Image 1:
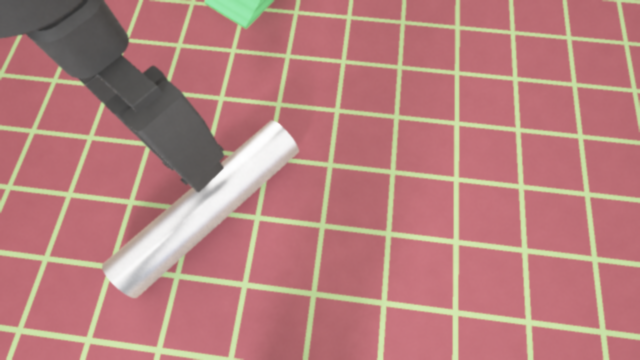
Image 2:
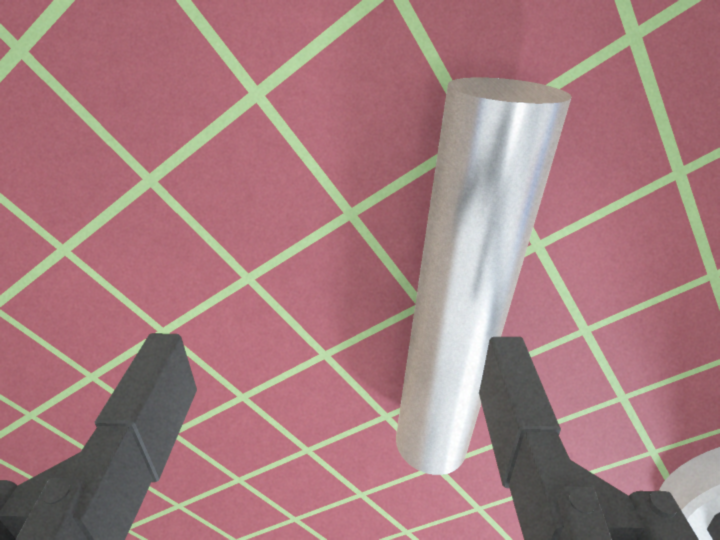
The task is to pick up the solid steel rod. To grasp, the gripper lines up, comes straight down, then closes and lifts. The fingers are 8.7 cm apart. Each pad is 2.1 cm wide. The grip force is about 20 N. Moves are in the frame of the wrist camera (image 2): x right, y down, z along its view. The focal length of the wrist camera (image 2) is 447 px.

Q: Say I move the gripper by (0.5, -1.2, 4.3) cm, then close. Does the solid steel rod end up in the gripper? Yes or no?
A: No

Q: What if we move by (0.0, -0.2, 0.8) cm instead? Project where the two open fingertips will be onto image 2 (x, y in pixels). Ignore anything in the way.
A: (199, 352) and (476, 355)

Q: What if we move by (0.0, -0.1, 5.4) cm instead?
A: (238, 333) and (447, 335)

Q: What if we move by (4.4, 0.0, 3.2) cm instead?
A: (341, 345) and (578, 347)
